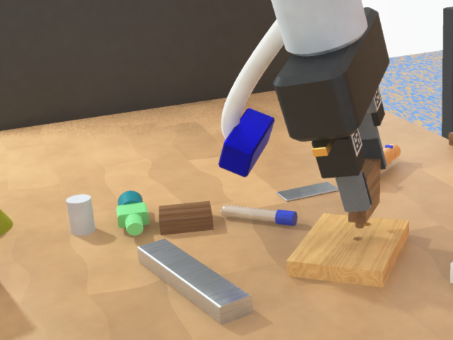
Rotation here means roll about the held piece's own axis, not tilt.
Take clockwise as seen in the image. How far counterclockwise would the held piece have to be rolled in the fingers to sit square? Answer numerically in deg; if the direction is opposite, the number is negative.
1
